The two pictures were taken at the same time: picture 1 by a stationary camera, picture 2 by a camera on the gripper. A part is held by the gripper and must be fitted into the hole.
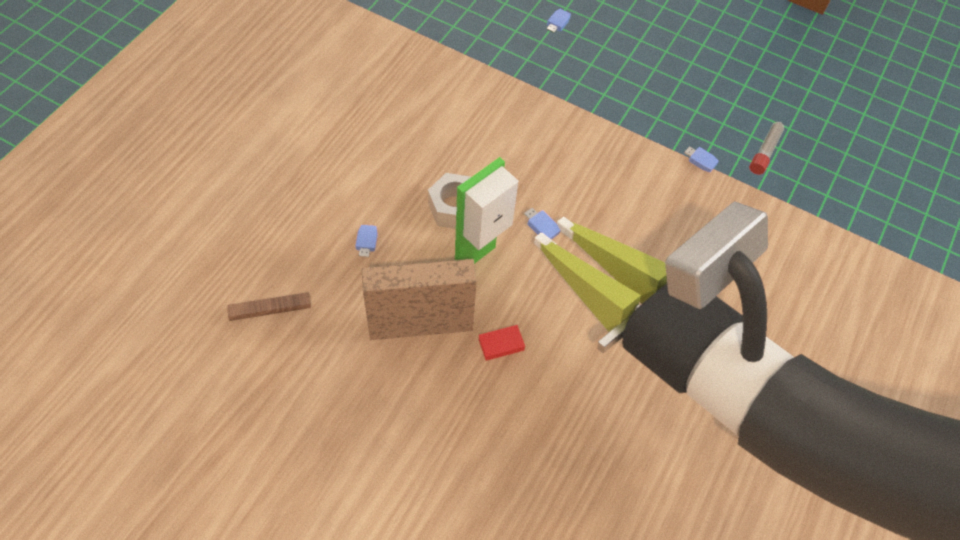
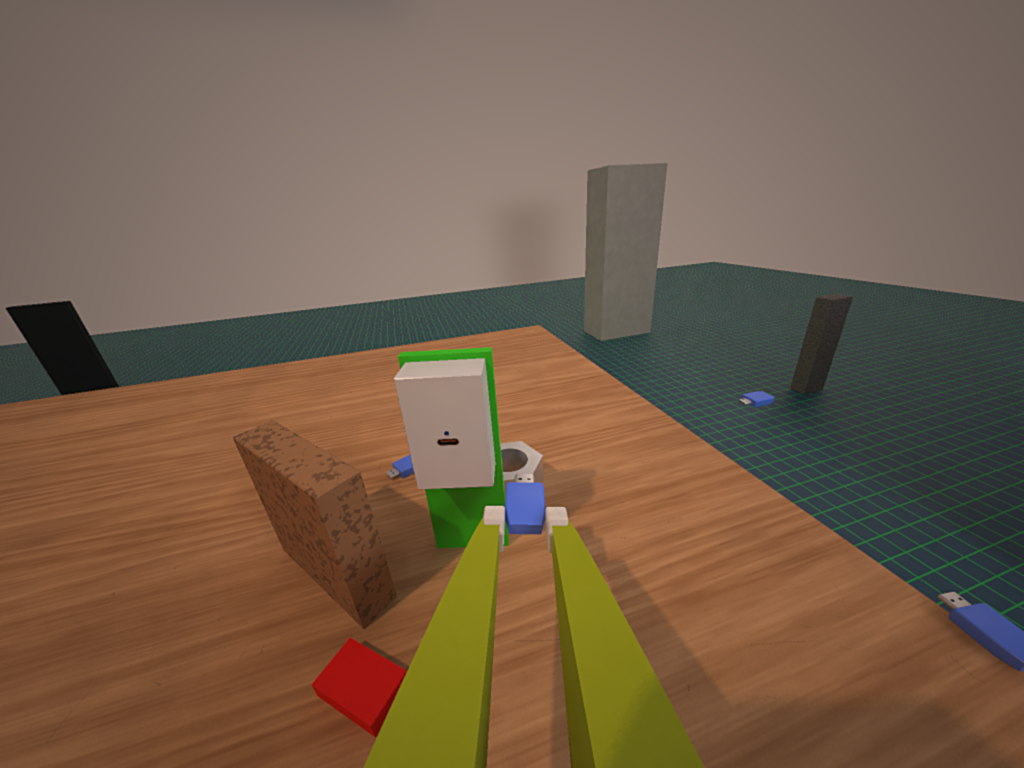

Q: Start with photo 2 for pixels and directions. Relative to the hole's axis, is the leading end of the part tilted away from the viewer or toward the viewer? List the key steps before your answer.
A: If it were straight, the part would be seen about 39° from end-on
It's seen about 43° from end-on
Its back end leans 43 - 39 = 4° away from the viewer, so its leading end points toward the viewer
Final answer: Toward
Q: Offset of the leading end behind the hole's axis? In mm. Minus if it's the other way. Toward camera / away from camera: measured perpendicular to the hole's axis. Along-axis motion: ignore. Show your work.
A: Photo 2: leading end at (524, 475), hole at (448, 442)
Photo 1: leading end at (528, 210), hole at (498, 218)
Let g be the gap along the axis, d the offset away from photo 2's camera, and s the offset to the right in photo 2
s ≈ 33.3 mm
In photo 2 it looks 5.3 mm out along the axis: 0.58 g + 0.8 d - 0.15 s = 5.3
In photo 1 it looks 12.2 mm out along the axis: 0.93 g + 0.3 d + 0.23 s = 12.2
Solving: g = 1.0 mm, d = 12.2 mm
Final answer: 12.2
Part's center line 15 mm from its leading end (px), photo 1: (542, 224)
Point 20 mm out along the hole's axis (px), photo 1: (517, 237)
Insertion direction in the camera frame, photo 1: [-0.67, -0.65, 0.35]
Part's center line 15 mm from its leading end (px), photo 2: (524, 502)
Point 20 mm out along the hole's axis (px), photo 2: (438, 473)
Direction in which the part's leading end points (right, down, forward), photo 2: [0.02, -0.49, 0.87]
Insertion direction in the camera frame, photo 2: [0.01, -0.42, 0.91]
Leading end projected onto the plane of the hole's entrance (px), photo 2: (524, 473)
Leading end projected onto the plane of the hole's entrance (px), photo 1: (527, 209)
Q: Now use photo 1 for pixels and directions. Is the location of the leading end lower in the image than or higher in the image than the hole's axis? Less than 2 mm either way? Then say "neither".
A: Higher
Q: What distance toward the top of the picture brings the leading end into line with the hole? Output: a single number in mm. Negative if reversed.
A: -18.8
